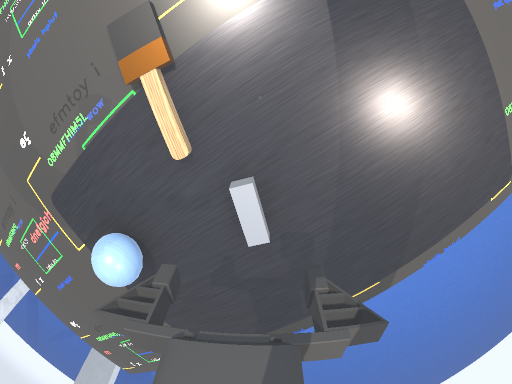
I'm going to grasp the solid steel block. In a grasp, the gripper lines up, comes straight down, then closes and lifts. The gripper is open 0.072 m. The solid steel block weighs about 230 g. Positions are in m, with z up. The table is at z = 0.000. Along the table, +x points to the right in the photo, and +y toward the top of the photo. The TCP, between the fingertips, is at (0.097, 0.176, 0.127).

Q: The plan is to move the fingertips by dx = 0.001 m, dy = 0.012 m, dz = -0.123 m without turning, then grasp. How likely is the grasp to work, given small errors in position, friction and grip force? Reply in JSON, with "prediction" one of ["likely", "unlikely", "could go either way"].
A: {"prediction": "likely"}

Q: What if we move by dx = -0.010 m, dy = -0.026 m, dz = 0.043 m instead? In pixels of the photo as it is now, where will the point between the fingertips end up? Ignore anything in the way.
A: (218, 366)

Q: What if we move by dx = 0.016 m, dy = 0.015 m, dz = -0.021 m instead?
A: (267, 237)
